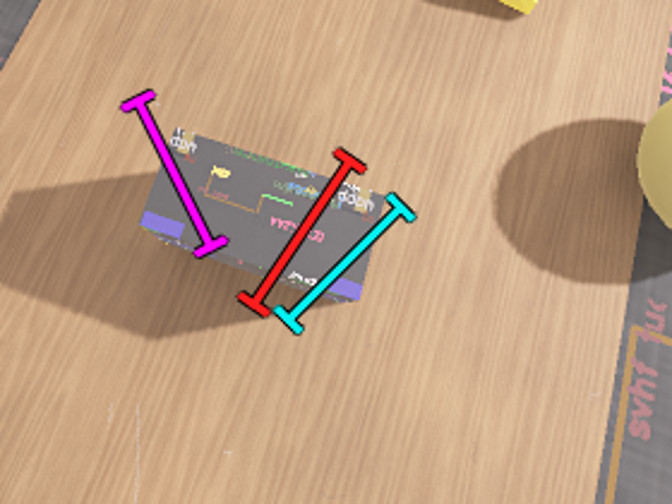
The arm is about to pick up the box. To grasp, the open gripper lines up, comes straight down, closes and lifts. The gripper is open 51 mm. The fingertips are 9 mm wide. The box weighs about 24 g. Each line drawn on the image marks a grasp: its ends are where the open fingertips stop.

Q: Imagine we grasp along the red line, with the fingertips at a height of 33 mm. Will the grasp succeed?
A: Yes
